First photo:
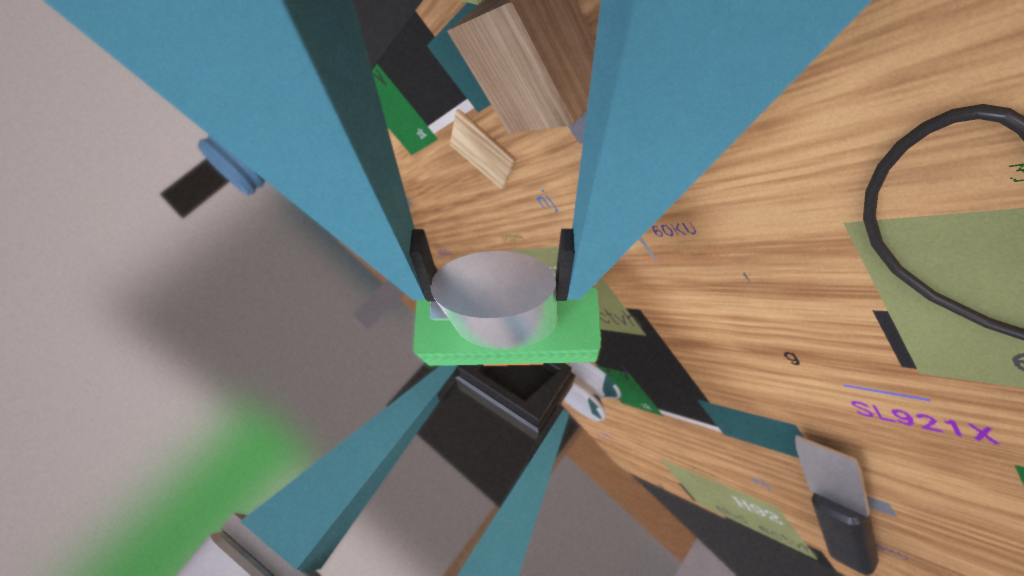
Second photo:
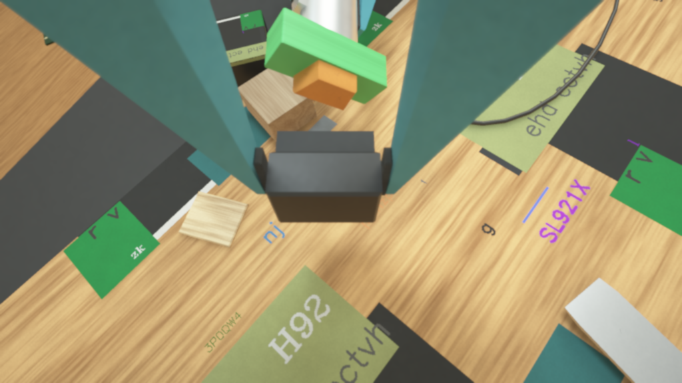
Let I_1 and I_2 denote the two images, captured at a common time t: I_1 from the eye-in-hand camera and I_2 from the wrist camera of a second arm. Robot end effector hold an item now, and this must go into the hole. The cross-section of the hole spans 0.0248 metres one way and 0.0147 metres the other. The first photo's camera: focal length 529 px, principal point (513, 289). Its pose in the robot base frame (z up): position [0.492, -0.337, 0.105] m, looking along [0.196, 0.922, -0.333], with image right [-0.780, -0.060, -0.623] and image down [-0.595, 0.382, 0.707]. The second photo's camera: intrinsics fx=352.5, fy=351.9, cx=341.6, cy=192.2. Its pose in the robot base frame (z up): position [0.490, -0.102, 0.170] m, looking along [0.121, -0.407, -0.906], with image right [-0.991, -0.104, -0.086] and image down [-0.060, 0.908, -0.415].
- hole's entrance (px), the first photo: (514, 367)
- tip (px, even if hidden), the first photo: (513, 342)
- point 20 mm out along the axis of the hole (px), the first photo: (514, 345)
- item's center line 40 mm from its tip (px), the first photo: (497, 297)
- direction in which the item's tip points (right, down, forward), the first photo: [0.09, 0.34, 0.94]
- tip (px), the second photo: (328, 94)
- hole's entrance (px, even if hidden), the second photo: (326, 147)
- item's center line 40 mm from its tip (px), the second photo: (329, 10)
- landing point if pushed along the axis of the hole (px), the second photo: (327, 146)
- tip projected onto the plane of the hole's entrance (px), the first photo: (514, 368)
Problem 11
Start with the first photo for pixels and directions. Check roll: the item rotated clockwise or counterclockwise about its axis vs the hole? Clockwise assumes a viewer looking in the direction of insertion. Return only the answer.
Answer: counterclockwise
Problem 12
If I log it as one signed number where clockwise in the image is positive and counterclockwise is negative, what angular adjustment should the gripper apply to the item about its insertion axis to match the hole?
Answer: 33°
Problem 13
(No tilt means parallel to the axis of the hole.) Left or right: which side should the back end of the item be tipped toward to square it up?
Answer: Right
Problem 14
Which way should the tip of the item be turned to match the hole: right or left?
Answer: Left
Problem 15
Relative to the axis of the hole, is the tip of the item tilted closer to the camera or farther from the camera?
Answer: farther
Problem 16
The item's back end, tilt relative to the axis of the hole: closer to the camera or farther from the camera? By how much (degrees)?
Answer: closer, 7°
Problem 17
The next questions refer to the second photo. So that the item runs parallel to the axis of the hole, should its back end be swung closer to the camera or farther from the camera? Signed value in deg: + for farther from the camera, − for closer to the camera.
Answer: +8
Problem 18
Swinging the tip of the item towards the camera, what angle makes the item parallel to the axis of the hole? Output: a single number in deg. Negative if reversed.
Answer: +8
